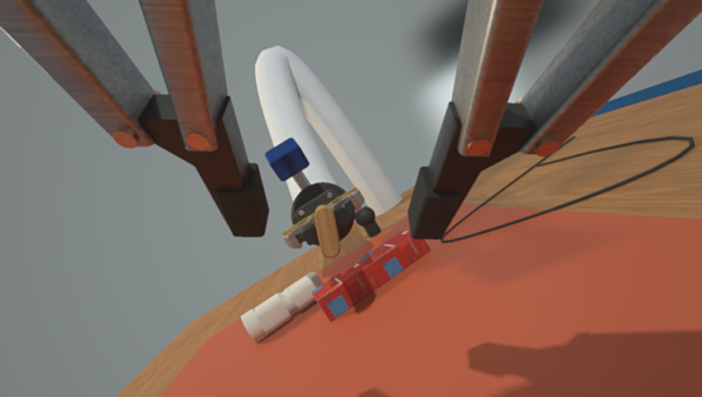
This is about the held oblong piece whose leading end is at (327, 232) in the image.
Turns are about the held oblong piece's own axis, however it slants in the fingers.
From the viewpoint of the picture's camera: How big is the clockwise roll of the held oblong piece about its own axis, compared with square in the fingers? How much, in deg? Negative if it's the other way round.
21

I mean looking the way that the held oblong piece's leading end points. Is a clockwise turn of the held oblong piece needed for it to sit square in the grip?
yes

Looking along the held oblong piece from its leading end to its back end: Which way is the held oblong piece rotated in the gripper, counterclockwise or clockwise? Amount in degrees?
clockwise, 21°
